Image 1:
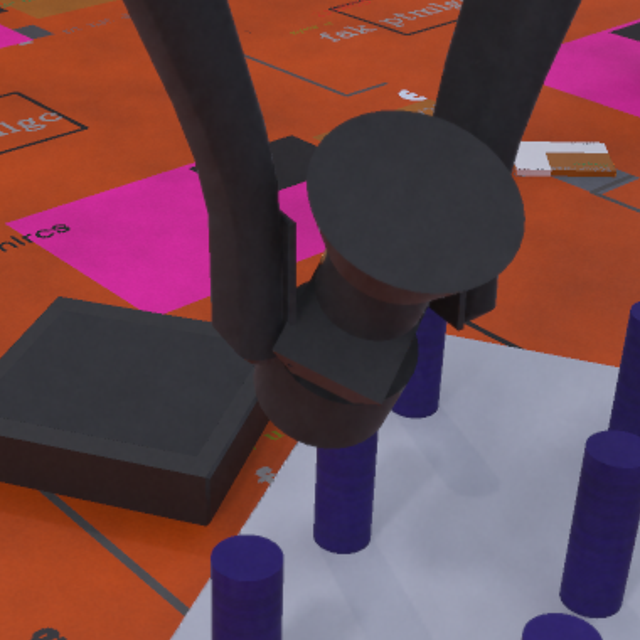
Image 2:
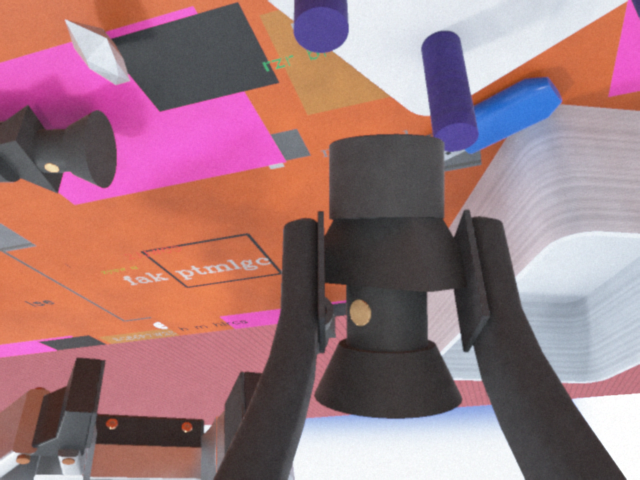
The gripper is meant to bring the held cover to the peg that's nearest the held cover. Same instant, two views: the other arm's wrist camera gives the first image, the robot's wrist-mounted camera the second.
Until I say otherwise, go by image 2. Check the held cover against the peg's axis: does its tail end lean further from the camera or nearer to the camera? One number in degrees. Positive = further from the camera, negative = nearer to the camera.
30

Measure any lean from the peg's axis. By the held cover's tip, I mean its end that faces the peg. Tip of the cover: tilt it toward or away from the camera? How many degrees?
Away, 30°

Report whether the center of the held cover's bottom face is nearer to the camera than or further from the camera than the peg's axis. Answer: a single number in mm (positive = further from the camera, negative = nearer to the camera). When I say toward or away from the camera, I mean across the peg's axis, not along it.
1.6

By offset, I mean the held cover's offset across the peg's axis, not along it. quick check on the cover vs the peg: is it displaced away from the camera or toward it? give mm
away from the camera, 1.6 mm

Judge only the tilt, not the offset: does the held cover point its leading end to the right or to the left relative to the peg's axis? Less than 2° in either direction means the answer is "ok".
right

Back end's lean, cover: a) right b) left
b
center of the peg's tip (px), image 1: [247, 557]
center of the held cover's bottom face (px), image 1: [322, 386]
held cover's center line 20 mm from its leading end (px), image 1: [358, 315]
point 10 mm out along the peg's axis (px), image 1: [247, 507]
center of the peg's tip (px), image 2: [321, 31]
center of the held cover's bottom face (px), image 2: [385, 144]
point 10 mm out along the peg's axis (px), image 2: [321, 65]
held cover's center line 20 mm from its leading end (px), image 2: [386, 252]
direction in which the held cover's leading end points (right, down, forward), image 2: [-0.01, -1.00, -0.01]
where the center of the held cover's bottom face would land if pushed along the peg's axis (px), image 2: [376, 33]
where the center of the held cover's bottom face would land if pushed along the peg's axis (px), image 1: [315, 542]
